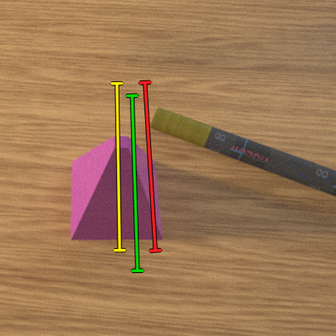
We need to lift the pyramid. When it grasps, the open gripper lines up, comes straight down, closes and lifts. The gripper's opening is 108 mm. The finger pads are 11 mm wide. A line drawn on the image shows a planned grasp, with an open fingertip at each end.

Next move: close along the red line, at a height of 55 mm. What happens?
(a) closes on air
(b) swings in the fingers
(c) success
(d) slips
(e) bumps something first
a
